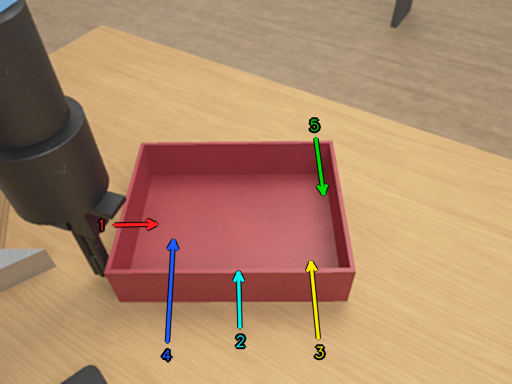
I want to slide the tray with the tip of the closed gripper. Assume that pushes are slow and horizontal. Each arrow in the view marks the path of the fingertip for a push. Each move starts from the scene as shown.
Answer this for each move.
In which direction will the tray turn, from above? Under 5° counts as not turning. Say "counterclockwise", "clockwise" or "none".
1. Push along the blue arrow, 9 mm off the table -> clockwise
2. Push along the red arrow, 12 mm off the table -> none
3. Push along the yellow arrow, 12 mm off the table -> counterclockwise
